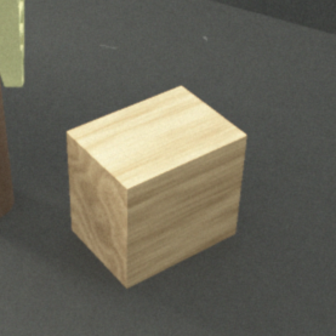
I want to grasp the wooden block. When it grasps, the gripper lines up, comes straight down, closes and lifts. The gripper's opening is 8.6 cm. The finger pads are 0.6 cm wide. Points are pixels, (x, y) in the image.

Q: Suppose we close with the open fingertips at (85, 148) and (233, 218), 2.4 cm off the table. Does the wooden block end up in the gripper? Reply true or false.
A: true
